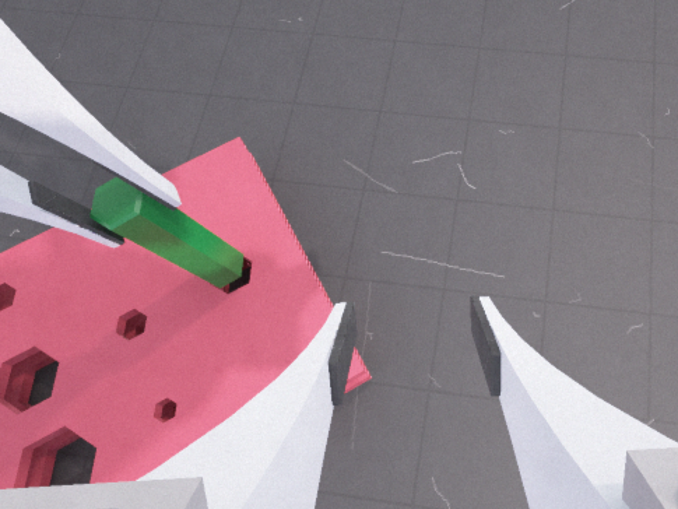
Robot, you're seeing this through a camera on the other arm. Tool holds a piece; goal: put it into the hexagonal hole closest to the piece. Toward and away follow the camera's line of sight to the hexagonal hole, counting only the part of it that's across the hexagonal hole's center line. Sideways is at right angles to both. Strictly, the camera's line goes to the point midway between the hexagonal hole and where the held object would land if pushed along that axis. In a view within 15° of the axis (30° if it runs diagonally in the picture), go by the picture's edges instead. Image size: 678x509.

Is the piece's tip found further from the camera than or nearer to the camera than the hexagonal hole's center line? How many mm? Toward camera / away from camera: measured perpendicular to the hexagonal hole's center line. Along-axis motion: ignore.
0.0 mm
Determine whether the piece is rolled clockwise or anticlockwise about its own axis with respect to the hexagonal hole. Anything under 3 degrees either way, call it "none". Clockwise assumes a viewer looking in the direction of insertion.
none
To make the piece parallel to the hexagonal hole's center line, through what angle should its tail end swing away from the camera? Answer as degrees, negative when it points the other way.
-4
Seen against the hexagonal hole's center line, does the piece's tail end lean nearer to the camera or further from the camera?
Further
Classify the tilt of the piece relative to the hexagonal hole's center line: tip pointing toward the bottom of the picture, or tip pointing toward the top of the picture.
Up
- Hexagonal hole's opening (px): x=231, y=272
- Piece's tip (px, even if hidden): x=224, y=266
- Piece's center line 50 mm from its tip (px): x=154, y=224
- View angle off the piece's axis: 36 degrees
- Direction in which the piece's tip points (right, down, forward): [0.15, 0.29, 0.95]
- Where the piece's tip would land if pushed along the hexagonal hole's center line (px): x=231, y=272
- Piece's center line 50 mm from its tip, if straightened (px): x=169, y=219
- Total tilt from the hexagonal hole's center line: 7 degrees
